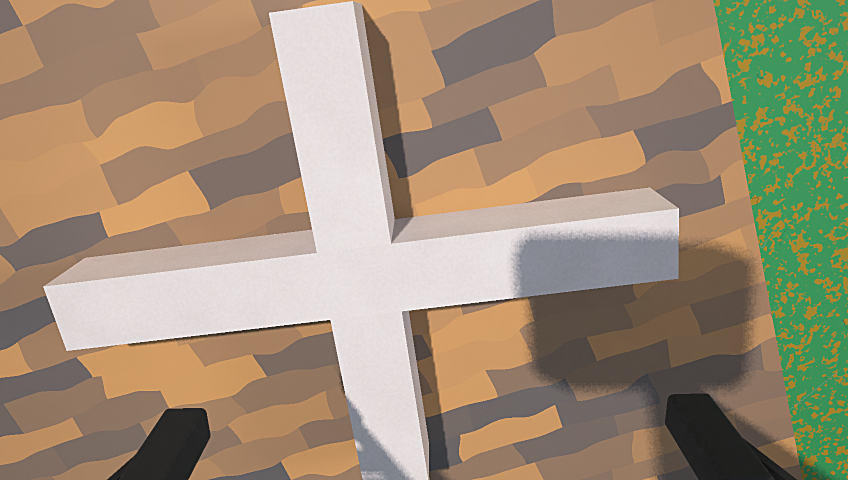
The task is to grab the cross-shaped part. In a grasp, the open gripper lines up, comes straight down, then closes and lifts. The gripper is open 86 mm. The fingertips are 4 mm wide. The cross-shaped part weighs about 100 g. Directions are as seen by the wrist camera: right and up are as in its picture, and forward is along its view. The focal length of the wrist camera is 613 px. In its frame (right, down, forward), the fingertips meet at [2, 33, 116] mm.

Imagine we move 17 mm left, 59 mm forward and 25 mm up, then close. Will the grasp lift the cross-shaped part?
No

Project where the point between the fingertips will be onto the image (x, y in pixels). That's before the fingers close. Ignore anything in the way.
[371, 269]

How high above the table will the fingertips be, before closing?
7 mm

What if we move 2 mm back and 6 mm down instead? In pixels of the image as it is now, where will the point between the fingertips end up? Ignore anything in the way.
[436, 451]

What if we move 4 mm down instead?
[436, 436]

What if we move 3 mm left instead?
[420, 416]

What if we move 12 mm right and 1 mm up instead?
[498, 409]

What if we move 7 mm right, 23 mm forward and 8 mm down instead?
[465, 422]
